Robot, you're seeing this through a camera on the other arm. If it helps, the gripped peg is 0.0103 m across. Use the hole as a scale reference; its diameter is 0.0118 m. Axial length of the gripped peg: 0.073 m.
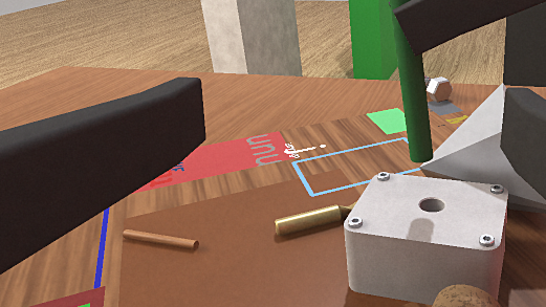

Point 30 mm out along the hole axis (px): (432, 146)
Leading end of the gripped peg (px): (421, 157)
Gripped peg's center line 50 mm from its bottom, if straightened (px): (420, 46)
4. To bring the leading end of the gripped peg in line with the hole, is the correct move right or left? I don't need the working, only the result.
Right
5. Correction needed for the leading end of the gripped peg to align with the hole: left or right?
Right
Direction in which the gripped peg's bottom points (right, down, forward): [0.12, 0.91, 0.41]
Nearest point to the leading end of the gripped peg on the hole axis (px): (432, 156)
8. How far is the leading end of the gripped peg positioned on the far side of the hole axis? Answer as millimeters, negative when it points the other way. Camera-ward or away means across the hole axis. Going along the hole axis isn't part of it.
-1.0
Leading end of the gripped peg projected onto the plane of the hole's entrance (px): (422, 205)
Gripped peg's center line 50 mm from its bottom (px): (408, 47)
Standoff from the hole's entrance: 25.0 mm
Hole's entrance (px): (432, 204)
